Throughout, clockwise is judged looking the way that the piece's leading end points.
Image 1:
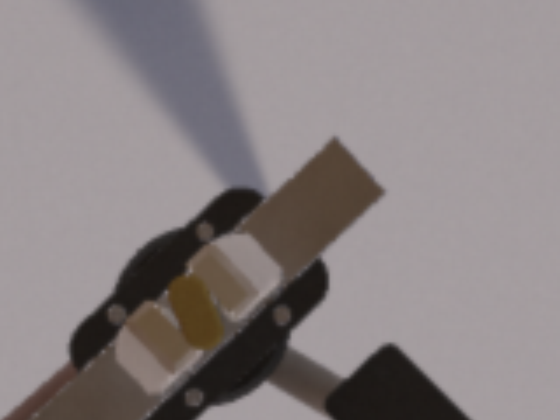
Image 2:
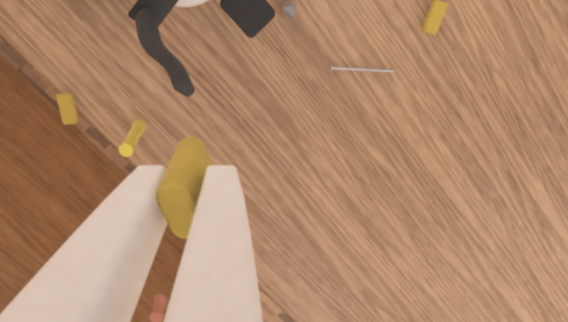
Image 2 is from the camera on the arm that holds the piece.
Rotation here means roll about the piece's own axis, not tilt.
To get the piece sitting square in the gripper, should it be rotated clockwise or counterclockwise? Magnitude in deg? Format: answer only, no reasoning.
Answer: 19° clockwise
